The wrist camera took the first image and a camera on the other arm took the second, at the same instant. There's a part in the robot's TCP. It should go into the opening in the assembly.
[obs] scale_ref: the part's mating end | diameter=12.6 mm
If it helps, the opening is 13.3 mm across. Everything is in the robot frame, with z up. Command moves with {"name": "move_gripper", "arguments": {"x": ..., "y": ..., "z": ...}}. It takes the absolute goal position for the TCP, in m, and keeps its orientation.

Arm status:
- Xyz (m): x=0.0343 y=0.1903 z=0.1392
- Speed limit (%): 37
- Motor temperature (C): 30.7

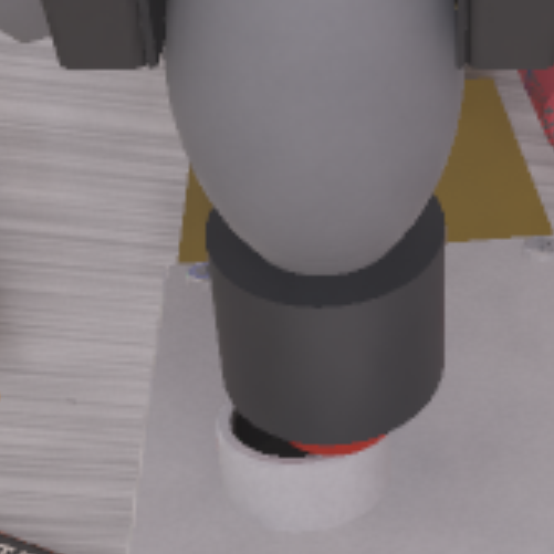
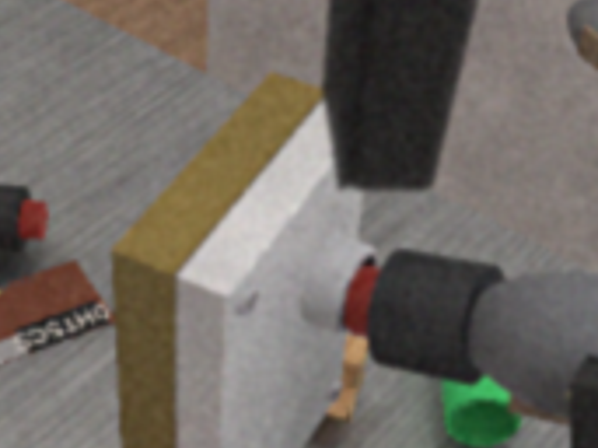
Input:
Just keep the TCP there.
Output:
{"name": "move_gripper", "arguments": {"x": 0.0343, "y": 0.1903, "z": 0.1392}}
